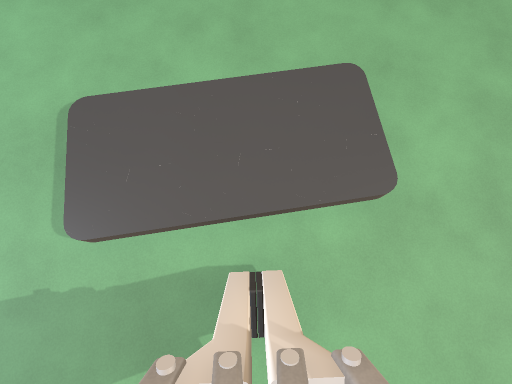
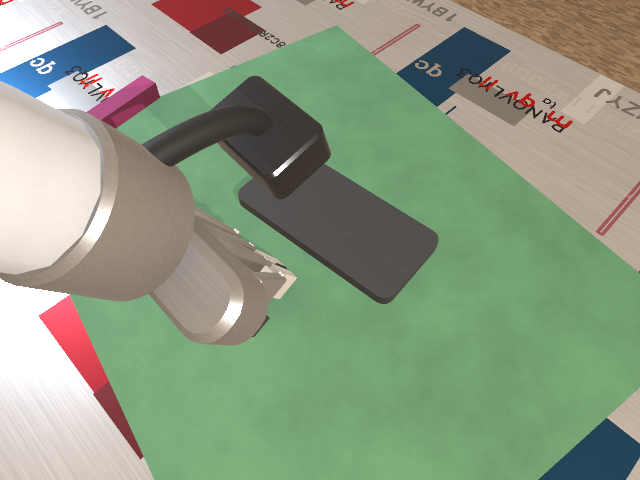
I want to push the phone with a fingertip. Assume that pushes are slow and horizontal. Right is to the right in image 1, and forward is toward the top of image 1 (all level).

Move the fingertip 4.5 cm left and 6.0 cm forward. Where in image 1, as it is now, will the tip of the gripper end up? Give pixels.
(164, 162)

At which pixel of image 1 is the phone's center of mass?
(228, 146)

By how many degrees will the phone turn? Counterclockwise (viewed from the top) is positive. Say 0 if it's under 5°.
-27
